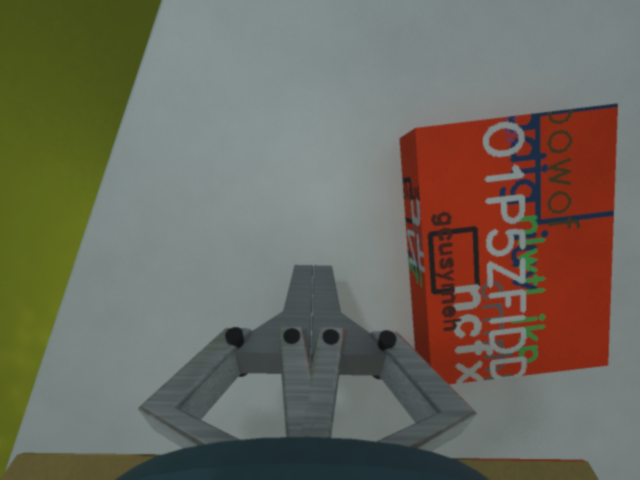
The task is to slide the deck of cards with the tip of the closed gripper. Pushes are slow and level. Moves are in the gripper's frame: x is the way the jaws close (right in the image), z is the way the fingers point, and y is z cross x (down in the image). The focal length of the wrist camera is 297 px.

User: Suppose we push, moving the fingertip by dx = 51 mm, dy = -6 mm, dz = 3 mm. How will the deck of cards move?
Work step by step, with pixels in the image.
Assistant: The push goes from (313, 275) to (454, 260).
In the image, it goes mostly right.
The center of mass is at (502, 249). Projected to the push's height, it's at (510, 252).
The push's line passes through the center of mass.
Pushing right, through the center of mass, slides it with almost no turn.
Answer: It slides along with almost no turn.
